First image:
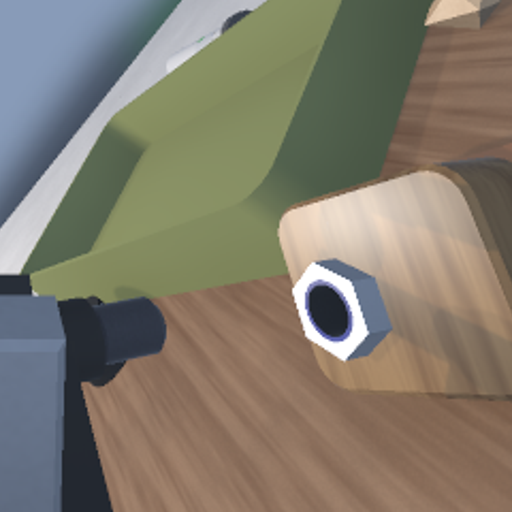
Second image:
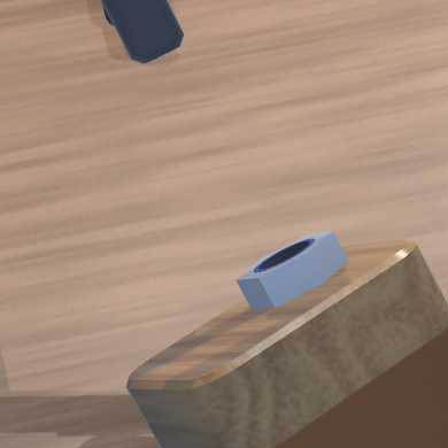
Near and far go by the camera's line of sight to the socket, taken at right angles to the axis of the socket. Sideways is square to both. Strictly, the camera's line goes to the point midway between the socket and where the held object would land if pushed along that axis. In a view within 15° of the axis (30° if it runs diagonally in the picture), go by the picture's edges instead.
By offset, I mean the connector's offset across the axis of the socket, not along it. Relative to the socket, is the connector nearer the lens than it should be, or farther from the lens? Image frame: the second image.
Nearer

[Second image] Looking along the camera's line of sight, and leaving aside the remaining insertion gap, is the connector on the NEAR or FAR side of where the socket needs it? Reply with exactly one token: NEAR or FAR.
NEAR

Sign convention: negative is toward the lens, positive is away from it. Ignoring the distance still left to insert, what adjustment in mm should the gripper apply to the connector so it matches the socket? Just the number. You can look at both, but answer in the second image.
5.2

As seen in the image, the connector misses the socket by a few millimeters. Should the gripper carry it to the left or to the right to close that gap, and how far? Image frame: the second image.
To the right, 2.3 mm

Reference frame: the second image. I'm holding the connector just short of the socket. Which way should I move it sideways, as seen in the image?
Right.
